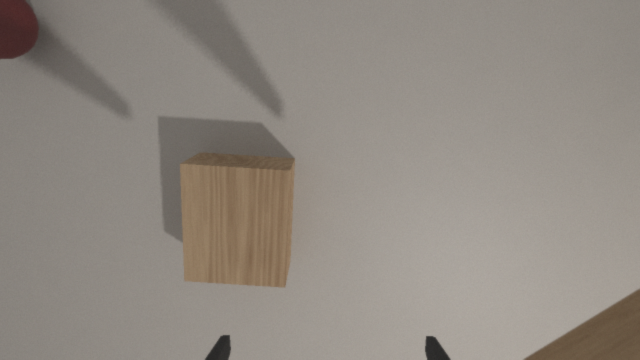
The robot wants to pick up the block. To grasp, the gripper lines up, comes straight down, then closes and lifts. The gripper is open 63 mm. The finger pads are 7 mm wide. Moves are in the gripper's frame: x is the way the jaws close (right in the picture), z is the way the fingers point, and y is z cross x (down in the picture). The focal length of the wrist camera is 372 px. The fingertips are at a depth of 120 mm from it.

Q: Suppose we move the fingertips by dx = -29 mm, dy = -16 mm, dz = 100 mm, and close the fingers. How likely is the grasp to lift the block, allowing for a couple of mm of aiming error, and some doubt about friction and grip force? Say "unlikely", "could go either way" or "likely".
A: unlikely

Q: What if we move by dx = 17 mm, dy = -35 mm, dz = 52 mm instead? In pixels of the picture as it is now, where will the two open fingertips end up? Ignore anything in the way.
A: [294, 193] and [440, 192]

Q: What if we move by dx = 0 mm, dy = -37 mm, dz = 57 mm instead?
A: [256, 184] and [398, 183]
